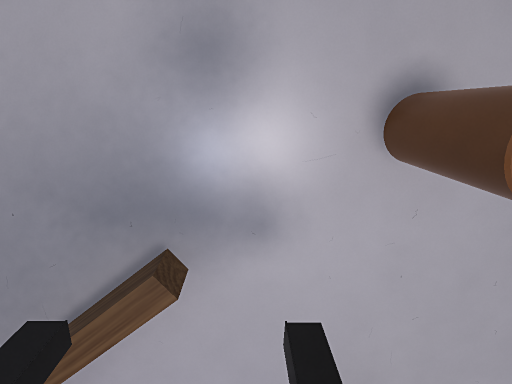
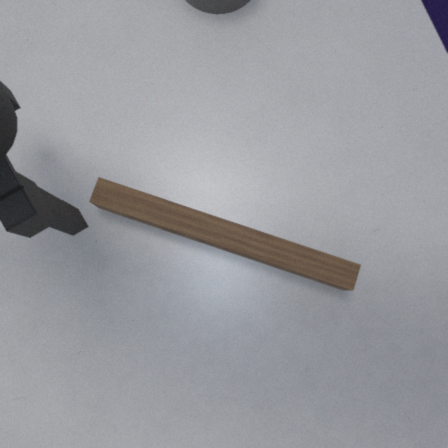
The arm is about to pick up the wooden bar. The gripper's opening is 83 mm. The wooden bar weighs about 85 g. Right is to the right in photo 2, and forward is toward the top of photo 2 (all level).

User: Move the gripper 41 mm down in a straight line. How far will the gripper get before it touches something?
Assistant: All the way
